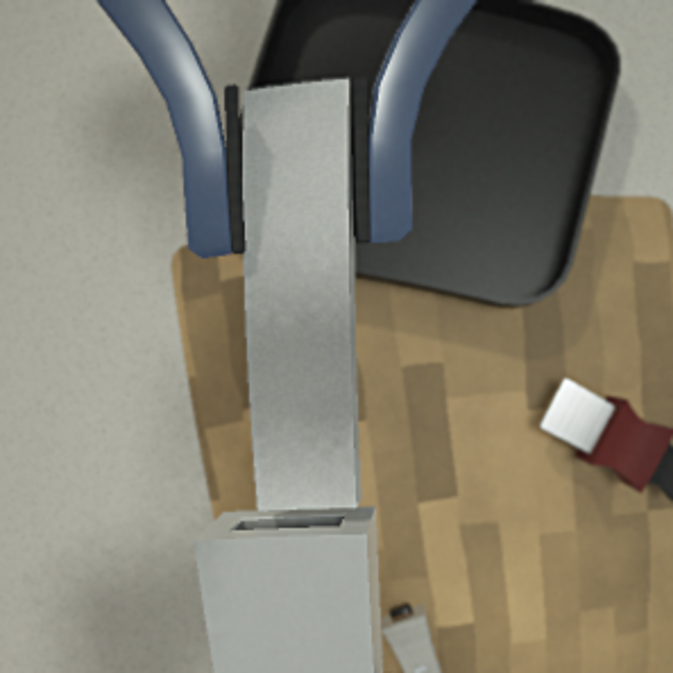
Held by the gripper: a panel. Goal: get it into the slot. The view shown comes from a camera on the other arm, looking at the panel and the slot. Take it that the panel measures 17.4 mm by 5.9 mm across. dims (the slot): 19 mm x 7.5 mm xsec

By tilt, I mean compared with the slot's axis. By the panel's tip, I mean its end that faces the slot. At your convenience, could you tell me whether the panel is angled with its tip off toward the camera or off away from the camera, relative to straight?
Toward
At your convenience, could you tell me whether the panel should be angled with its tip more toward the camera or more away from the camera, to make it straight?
Away
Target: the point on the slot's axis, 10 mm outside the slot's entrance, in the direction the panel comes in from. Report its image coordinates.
[284, 466]
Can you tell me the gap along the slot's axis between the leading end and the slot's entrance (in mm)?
2.6 mm
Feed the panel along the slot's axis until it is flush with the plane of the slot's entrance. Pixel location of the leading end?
[311, 520]
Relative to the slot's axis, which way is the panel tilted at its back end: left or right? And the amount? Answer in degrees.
right, 0.2°
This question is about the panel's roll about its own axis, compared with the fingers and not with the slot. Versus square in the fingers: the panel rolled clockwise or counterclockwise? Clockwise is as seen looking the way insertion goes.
clockwise
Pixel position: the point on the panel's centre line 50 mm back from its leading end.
[298, 221]
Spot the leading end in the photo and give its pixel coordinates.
[310, 506]
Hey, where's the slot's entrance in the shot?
[288, 521]
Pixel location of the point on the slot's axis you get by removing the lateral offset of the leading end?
[287, 507]
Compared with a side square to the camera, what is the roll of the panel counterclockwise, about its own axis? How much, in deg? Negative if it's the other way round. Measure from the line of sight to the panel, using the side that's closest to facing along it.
-12.7
